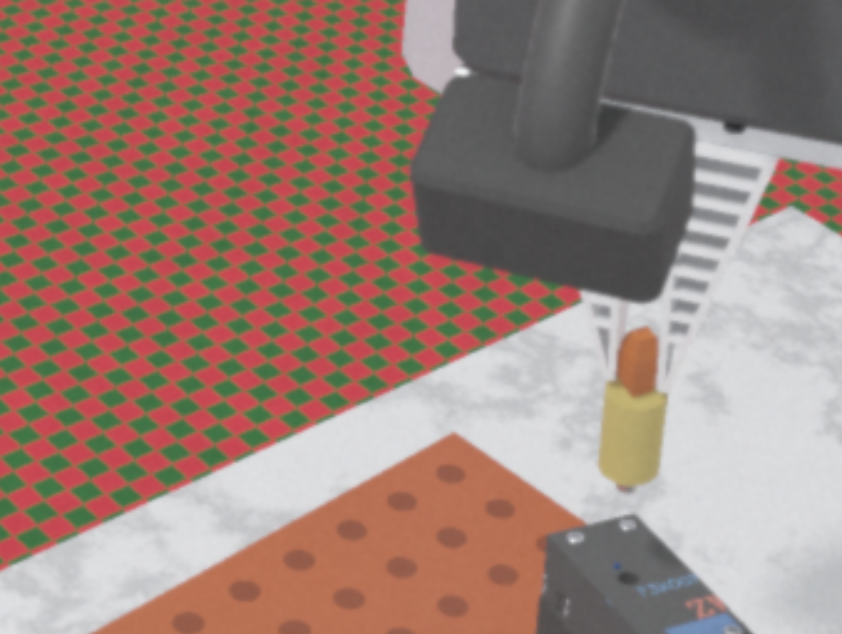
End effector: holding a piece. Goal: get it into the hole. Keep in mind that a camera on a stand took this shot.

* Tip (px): [626, 486]
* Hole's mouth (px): [628, 578]
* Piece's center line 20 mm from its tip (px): [633, 424]
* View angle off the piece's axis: 50°
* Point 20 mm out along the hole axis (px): [635, 513]
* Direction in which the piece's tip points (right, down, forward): [-0.01, 0.75, 0.67]
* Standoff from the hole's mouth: 28.3 mm
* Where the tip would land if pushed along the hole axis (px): [616, 578]

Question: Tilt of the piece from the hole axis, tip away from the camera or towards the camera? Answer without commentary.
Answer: Away
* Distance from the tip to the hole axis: 3.2 mm
